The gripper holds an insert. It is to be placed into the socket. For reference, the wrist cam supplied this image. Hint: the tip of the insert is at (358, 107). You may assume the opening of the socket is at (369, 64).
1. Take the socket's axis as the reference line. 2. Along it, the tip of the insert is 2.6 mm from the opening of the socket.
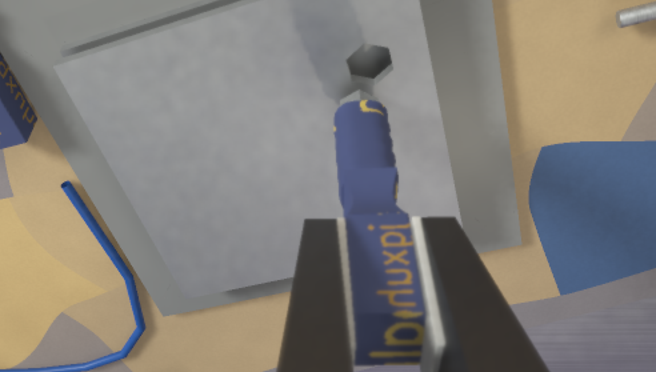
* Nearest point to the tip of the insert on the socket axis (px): (370, 70)
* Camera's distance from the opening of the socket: 17.0 cm
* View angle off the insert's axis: 32.6°
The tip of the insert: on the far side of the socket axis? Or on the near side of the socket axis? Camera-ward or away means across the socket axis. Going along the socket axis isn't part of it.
Far side
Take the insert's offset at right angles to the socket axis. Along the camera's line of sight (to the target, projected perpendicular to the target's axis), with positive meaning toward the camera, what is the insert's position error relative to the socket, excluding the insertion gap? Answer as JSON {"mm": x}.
{"mm": -9}
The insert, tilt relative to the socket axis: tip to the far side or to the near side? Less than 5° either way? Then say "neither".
neither
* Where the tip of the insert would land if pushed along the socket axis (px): (357, 101)
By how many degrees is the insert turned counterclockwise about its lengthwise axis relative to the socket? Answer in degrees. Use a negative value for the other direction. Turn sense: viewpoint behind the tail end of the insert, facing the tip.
-13.9
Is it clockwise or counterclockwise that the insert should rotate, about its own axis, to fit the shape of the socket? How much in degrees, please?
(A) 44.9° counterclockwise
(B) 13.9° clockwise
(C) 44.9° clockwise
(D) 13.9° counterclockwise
D
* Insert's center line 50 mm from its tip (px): (377, 260)
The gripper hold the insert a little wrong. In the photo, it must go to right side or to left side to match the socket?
Right side
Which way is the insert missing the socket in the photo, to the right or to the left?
It's missing it to the left.
